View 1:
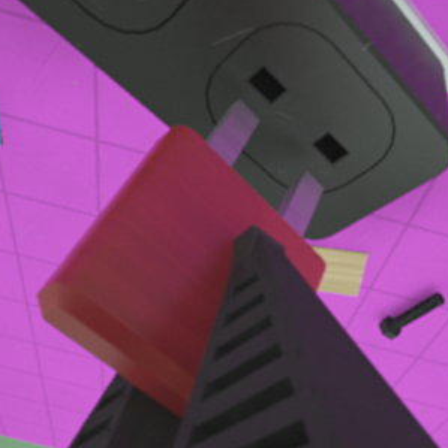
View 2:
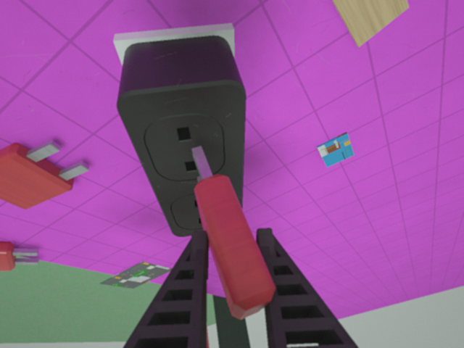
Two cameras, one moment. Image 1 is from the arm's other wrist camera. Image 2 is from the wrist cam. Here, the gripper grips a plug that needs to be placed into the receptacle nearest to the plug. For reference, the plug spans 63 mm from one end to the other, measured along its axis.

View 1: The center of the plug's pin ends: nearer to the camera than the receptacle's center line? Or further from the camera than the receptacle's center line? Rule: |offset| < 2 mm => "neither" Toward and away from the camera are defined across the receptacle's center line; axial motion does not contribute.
further
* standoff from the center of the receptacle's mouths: 9 mm

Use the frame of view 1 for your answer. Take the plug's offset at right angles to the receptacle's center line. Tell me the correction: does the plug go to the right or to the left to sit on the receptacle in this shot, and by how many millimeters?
To the right, 3 millimeters

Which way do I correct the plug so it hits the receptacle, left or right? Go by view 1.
right
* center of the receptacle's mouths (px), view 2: (187, 151)
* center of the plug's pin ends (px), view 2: (199, 165)
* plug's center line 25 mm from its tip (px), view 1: (237, 222)
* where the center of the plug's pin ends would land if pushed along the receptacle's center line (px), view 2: (197, 151)
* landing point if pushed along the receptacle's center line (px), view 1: (283, 127)
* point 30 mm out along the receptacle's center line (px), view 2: (192, 205)
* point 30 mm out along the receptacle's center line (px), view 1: (283, 201)

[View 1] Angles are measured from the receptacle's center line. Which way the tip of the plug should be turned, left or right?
It should be turned to the left.

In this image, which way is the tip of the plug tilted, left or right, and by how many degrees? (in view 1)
Right, 11 degrees
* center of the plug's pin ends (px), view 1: (278, 148)
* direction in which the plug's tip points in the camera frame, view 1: [0.35, -0.73, 0.58]
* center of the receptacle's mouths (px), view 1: (300, 119)

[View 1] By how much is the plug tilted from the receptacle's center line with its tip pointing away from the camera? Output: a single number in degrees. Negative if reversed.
-5

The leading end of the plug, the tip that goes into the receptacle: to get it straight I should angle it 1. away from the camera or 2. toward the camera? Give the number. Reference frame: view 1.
1
